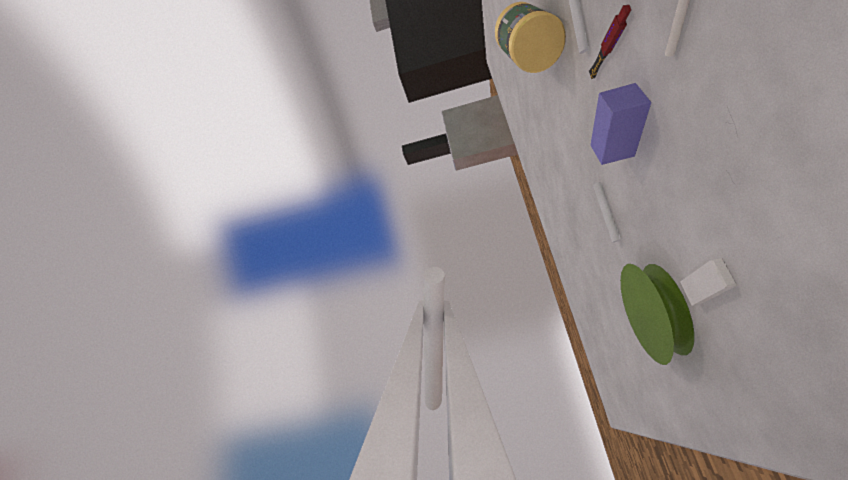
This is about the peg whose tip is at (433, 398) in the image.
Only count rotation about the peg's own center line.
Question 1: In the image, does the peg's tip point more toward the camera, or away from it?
away
